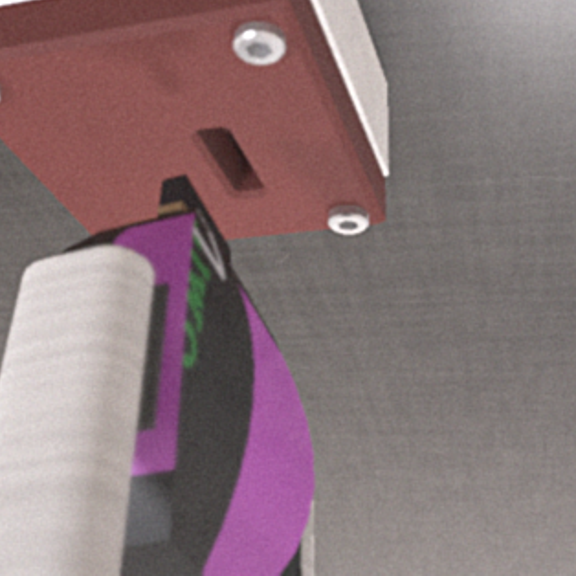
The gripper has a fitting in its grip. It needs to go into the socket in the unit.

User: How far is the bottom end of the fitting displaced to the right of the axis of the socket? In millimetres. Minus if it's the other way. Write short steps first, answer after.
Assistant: Tip at (198, 214), socket at (231, 165)
Gap along the axis ≈ 15.8 mm
Pushed straight in, it lands at (207, 124)
Its miss has a component of 27.4 px left
Scale that way ≈ 6.34 px/mm
Offset = 27.4 / 6.34 = 4.3 mm
Final answer: -4.3

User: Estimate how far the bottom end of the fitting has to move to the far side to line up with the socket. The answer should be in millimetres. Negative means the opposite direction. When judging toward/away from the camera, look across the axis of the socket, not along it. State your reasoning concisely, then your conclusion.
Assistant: Tip at (198, 214), socket at (231, 165)
Gap along the axis ≈ 15.8 mm
Pushed straight in, it lands at (207, 124)
Its miss has a component of 38.7 px to the near side
Scale that way ≈ 3.46 px/mm
Offset = 38.7 / 3.46 = 11.2 mm
Final answer: 11.2

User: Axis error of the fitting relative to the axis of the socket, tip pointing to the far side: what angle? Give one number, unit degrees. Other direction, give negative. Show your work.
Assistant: If it were straight, the fitting would be seen about 61° from end-on
It's seen about 49° from end-on
Its back end leans 61 - 49 = 12° to the near side, so its tip points to the far side
Final answer: 12

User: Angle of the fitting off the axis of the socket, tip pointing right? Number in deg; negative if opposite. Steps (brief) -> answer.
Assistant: Tip at (198, 214)
30 mm back along its center line: (182, 401)
If it were straight, that would be at (175, 420)
The difference has a component of 5.7 px right
At about 8.04 px/mm, that's 5.7 / 8.04 = 0.7 mm
Its back end leans asin(0.7 / 30) = 1° that way, so its tip points left
Final answer: -1

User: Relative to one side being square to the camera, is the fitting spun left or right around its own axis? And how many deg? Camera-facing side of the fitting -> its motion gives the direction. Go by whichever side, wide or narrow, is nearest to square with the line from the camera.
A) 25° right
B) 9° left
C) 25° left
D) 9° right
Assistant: C

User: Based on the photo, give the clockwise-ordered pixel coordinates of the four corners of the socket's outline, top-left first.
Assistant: (193, 134), (226, 129), (265, 193), (235, 197)

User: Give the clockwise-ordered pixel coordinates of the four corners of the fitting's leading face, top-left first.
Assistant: (163, 179), (186, 173), (230, 247), (208, 251)

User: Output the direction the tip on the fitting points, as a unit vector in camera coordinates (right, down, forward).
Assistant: [0.02, -0.70, 0.72]

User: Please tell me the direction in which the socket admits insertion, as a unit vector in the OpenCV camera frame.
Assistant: [0.06, -0.82, 0.56]

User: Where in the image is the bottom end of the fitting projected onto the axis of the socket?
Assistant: (223, 252)
